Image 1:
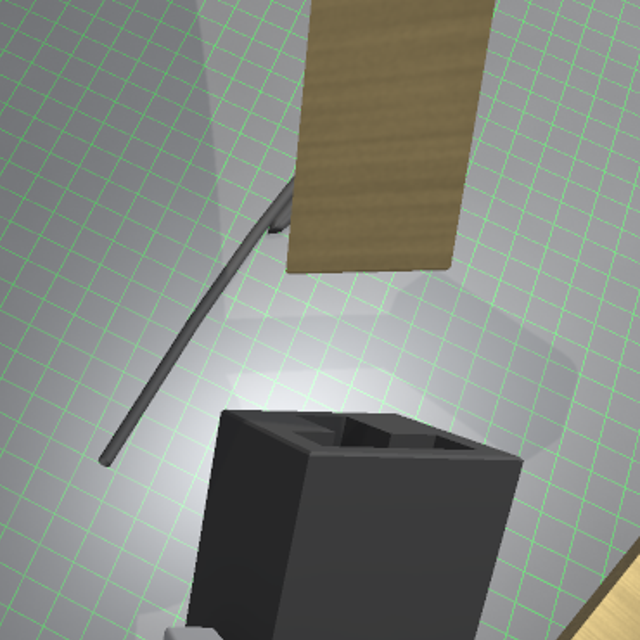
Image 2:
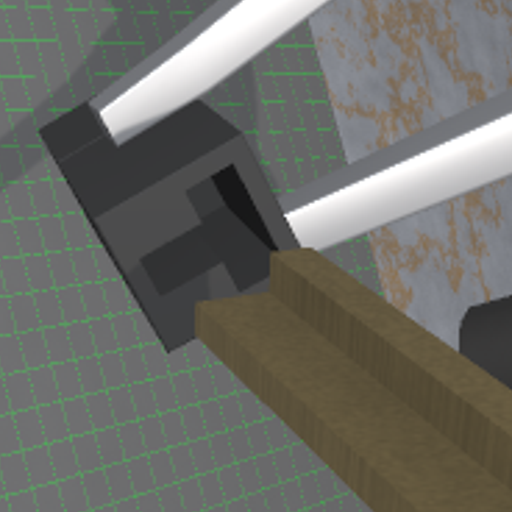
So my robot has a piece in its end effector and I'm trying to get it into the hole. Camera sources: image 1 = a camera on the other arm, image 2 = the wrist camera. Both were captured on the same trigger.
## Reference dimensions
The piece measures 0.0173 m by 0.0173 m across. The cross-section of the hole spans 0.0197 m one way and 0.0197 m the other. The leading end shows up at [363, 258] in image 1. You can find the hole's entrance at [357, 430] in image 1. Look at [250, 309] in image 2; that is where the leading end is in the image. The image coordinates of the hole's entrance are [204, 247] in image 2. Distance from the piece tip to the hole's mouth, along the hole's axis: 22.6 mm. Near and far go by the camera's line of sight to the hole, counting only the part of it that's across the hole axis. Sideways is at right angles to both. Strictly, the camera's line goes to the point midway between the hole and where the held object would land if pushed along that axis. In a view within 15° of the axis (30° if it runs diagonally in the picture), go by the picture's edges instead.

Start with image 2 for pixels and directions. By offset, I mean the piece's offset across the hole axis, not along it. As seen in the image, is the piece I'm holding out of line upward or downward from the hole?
downward
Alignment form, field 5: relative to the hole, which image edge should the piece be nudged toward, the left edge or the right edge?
Left edge
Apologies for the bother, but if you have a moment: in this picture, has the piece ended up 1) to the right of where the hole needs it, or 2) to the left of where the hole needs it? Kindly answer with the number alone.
1
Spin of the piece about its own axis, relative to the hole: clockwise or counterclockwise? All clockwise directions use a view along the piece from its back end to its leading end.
clockwise
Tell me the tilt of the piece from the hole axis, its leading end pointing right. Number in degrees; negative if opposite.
-10
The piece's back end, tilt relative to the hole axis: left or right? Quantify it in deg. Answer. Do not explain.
right, 10°
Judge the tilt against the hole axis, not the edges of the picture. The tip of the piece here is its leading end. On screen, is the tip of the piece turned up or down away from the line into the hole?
up
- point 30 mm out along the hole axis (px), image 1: [407, 199]
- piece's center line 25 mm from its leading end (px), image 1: [390, 43]
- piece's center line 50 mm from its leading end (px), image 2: [422, 458]
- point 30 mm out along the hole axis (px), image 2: [250, 301]
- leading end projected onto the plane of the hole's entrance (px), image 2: [216, 267]
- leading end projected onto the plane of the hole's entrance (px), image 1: [328, 430]
